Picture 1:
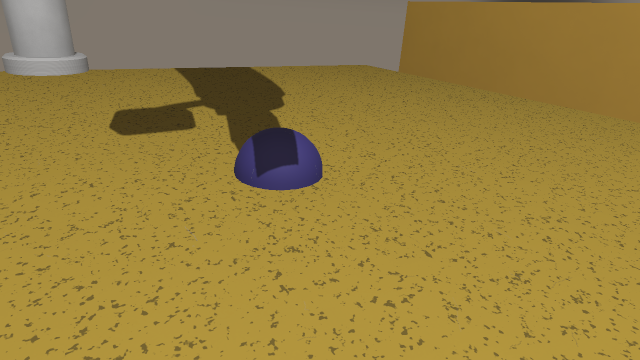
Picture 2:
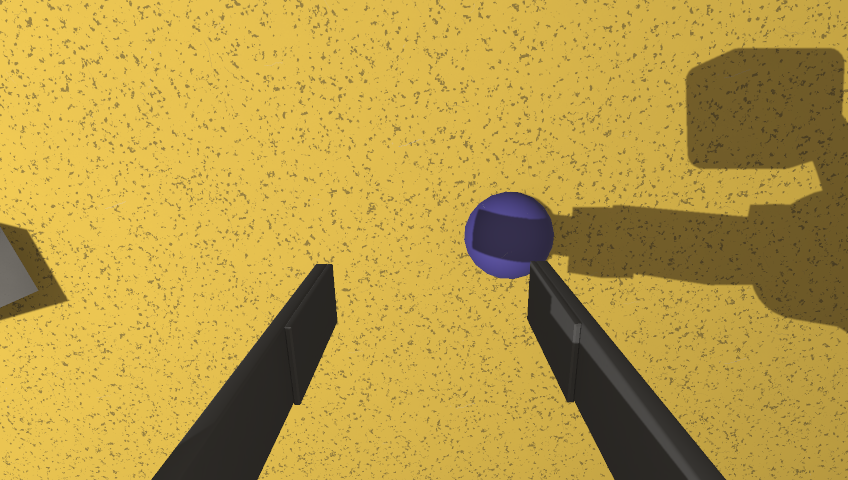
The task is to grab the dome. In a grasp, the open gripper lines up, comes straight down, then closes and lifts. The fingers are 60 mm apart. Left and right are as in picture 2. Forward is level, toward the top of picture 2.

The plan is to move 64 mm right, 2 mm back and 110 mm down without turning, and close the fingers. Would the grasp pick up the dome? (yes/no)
no

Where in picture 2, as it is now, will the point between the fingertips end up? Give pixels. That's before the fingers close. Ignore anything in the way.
(543, 216)

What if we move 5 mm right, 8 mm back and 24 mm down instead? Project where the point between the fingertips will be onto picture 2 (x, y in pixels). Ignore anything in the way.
(443, 287)

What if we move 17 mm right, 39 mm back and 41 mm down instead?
(468, 335)

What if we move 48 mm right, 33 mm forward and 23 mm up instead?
(639, 204)

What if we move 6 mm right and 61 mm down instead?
(443, 236)

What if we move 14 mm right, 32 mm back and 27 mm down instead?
(464, 339)

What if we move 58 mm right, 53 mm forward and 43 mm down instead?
(587, 114)

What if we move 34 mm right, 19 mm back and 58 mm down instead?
(505, 278)

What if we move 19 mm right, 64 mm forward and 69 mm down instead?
(474, 88)
